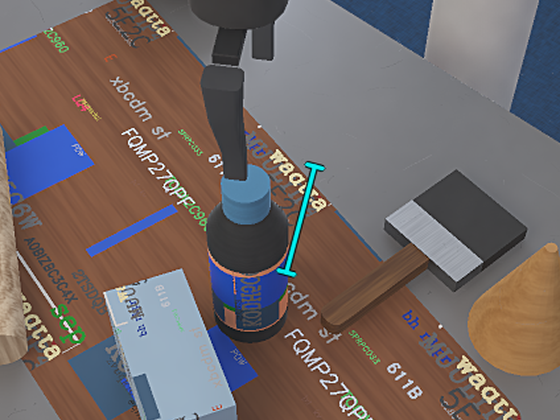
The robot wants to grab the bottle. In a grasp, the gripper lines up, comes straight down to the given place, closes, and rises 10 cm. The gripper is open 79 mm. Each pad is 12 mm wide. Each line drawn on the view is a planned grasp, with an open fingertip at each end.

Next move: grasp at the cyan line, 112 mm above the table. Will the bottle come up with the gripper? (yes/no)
no
